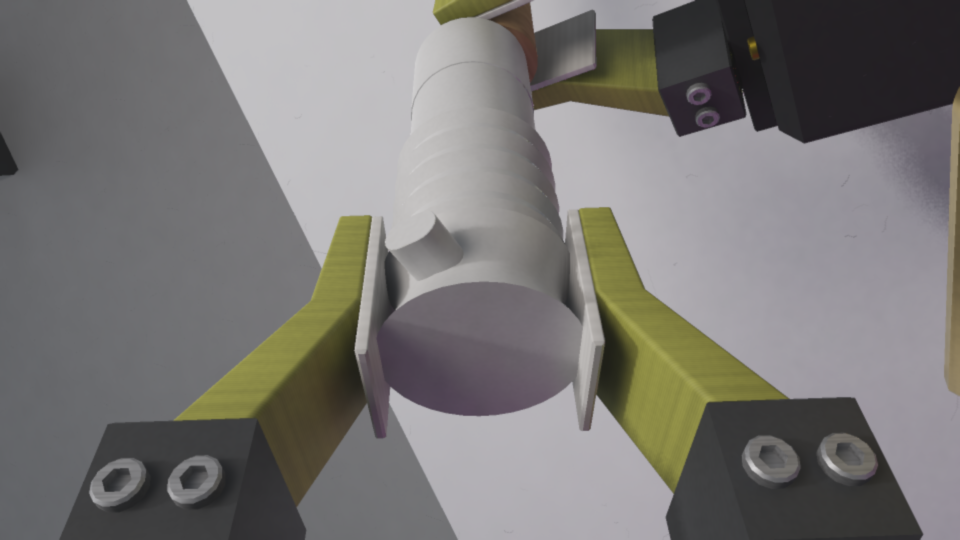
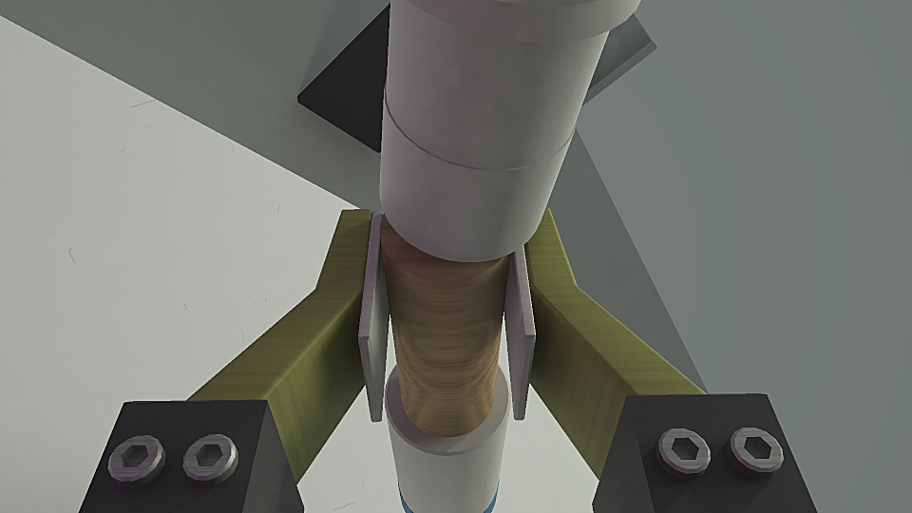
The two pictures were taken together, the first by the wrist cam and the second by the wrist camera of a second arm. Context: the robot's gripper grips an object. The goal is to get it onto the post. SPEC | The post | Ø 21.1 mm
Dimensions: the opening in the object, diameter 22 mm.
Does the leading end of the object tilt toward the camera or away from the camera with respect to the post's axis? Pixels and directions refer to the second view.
Away
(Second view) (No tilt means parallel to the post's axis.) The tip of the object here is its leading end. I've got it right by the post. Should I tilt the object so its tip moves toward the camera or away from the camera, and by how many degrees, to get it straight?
Tip toward the camera, 4°
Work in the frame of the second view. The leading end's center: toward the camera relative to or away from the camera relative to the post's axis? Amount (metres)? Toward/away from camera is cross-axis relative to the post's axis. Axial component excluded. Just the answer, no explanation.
Away, 0.0048 m
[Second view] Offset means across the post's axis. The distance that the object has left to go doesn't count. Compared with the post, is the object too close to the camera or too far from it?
Too far
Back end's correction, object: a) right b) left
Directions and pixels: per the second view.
b
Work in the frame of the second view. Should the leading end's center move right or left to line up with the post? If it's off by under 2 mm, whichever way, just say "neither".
Left
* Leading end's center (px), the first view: (471, 71)
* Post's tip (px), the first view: (493, 64)
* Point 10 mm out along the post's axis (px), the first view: (495, 91)
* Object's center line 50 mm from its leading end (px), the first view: (475, 205)
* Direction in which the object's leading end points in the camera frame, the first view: [-0.03, -0.70, 0.71]
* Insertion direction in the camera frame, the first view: [-0.03, -0.79, 0.61]
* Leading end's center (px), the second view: (461, 195)
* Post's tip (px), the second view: (446, 227)
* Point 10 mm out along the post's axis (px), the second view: (445, 182)
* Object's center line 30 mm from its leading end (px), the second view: (494, 38)
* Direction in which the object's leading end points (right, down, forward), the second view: [-0.13, 0.57, 0.81]
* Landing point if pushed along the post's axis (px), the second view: (461, 205)
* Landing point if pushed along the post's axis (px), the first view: (470, 65)
